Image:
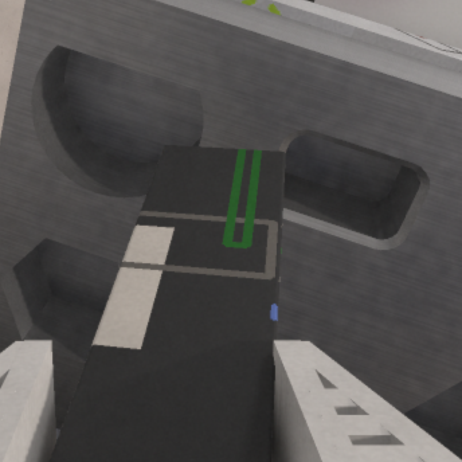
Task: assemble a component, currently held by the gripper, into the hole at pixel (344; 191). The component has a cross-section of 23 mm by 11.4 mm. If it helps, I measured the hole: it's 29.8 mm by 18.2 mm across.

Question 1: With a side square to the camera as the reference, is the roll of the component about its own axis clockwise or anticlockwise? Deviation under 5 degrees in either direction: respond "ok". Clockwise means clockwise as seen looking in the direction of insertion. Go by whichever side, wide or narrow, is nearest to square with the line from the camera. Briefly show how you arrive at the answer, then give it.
Across its leading end, its midline runs from (168, 168) to (280, 175)
Square to the camera, that would run from (168, 161) to (279, 182)
So it's rolled about 8° anticlockwise
=> Anticlockwise
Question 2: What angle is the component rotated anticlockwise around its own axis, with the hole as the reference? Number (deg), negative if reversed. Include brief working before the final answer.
Across its leading end, its midline runs from (168, 168) to (280, 175)
Matched to the hole, that would run from (170, 156) to (277, 188)
So it's rolled about 15° anticlockwise
=> +15
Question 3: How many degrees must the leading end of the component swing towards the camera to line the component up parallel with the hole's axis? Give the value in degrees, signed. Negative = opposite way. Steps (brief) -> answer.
If it were straight, the component would be seen about 21° from end-on
It's seen about 29° from end-on
Its back end leans 29 - 21 = 8° further from the camera, so its leading end points nearer to the camera
=> -8
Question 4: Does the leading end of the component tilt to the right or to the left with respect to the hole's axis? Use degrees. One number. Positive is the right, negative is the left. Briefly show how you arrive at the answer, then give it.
Leading end at (223, 172)
50 mm back along its center line: (189, 348)
If it were straight, that would be at (180, 305)
The difference has a component of 9.8 px to the right
At about 7.48 px/mm, that's 9.8 / 7.48 = 1.3 mm
Its back end leans asin(1.3 / 50) = 1° that way, so its leading end points to the left
=> -1
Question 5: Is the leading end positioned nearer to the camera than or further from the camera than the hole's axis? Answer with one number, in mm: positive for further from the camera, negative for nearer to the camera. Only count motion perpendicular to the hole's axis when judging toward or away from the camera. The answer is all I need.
-10.5
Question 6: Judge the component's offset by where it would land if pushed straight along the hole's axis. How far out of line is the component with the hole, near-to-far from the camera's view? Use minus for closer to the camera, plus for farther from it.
-10.5 mm
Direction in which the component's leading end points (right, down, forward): [0.16, -0.52, 0.84]
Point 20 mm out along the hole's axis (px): (348, 229)
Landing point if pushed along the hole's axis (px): (235, 137)
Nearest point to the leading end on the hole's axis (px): (348, 233)
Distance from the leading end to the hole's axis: 26.9 mm
